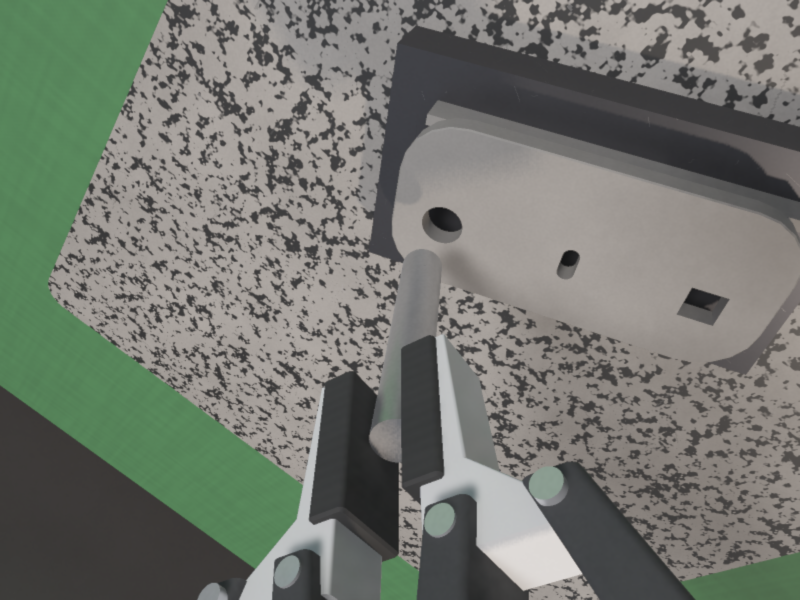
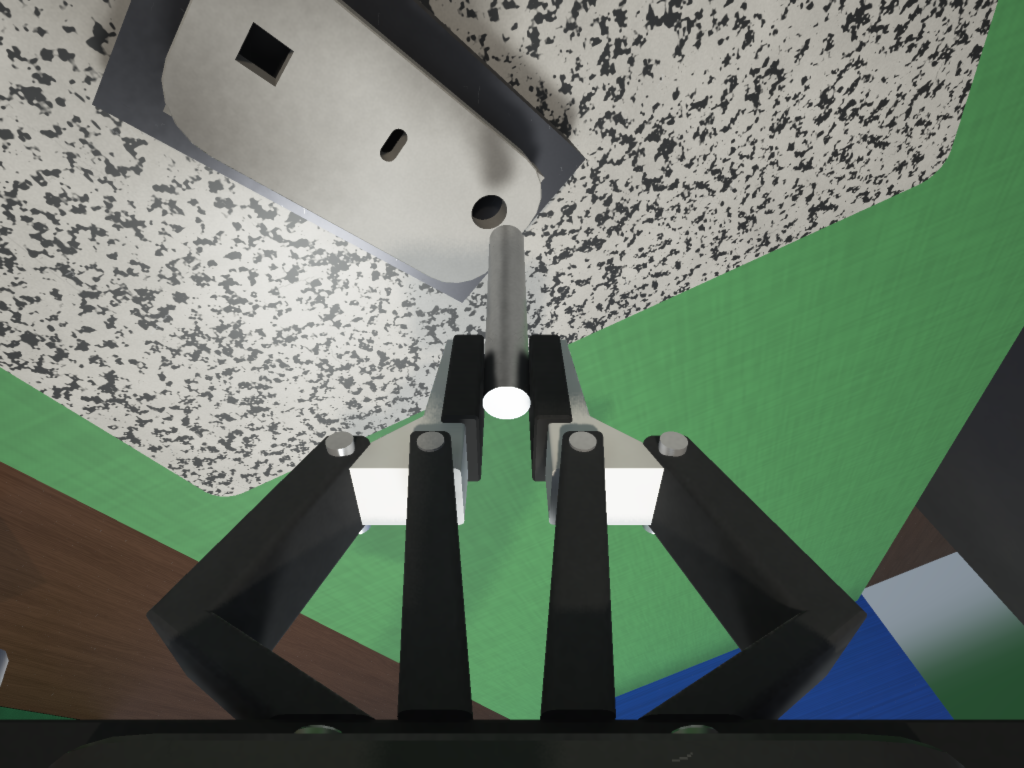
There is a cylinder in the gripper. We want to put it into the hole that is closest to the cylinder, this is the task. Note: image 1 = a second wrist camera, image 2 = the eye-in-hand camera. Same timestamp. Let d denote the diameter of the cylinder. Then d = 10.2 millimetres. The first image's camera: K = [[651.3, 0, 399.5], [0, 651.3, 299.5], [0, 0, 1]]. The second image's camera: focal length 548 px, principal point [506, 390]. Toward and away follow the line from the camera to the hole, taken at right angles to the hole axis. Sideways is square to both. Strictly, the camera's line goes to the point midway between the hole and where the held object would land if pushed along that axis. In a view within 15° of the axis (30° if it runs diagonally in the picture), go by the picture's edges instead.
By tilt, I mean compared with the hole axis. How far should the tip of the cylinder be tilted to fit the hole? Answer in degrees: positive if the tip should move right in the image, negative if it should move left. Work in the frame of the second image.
-14°

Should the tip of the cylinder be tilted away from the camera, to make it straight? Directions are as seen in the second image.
No

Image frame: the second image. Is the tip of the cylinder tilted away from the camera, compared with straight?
Yes

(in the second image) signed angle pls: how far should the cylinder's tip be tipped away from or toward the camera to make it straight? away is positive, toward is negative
-7°

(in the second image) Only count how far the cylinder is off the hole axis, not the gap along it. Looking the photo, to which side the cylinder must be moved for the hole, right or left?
Left

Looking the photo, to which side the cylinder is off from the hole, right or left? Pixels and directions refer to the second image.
Right

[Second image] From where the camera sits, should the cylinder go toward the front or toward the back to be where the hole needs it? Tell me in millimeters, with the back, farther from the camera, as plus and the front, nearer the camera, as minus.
+0.7 mm

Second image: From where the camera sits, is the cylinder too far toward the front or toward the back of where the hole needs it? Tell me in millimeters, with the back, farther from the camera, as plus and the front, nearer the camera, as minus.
-0.7 mm

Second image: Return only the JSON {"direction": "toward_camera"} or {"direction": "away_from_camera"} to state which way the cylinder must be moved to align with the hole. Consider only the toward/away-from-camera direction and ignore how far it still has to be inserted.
{"direction": "away_from_camera"}
